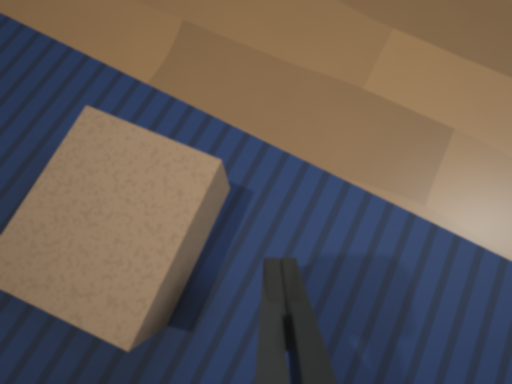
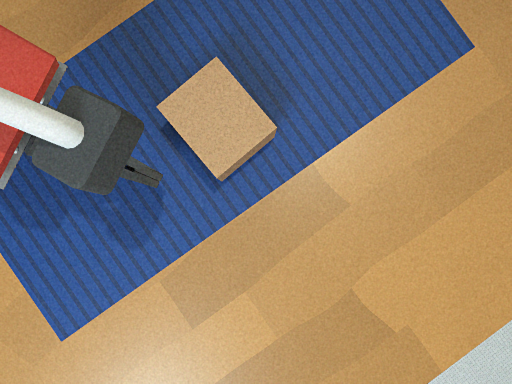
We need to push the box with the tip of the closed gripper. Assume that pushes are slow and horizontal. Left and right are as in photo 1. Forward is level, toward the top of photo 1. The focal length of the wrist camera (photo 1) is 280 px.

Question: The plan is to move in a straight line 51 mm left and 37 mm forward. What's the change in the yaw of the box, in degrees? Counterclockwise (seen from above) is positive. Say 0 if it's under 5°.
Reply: 22
